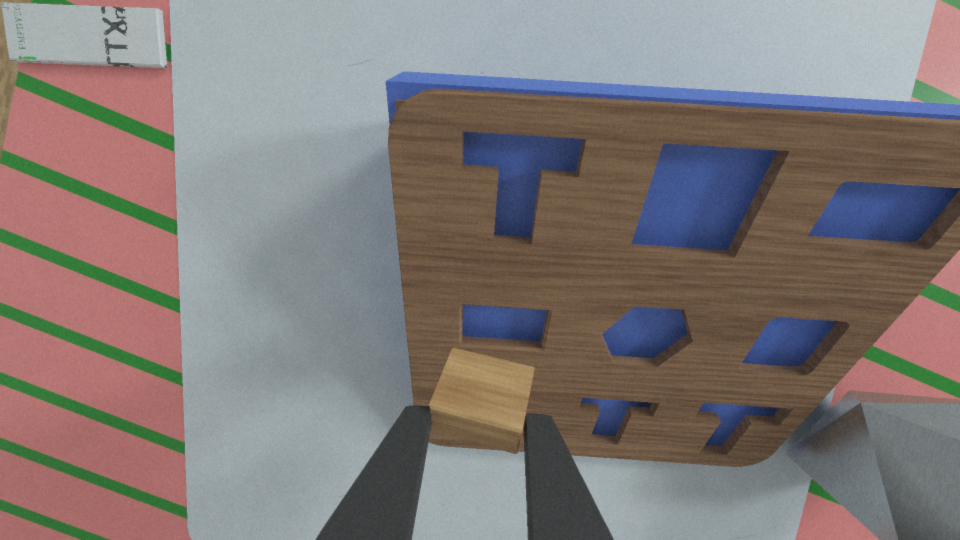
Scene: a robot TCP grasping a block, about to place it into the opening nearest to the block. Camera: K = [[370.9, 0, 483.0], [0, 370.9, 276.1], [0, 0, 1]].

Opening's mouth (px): (503, 328)
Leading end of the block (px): (492, 369)
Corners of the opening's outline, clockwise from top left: (462, 306), (549, 311), (541, 349), (461, 344)
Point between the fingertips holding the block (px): (478, 415)
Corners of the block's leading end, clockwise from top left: (454, 347), (532, 366), (527, 389), (455, 371)
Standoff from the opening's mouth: 17.3 mm
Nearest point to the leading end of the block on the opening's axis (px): (503, 365)
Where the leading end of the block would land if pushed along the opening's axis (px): (493, 332)
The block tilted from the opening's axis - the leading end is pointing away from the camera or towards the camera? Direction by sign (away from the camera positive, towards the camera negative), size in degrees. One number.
-7
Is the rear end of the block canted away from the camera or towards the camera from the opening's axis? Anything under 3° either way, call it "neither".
Away
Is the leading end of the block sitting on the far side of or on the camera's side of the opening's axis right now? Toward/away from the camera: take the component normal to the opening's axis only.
Far side
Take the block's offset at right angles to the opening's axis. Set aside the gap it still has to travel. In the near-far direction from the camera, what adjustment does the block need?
Move it nearer the camera.
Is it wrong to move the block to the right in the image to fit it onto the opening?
No
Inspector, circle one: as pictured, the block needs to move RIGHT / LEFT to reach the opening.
Right
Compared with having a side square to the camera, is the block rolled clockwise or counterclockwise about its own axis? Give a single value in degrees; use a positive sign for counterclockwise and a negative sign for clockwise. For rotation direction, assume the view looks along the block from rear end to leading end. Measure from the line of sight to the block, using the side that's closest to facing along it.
7
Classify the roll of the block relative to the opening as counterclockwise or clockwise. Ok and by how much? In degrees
0°
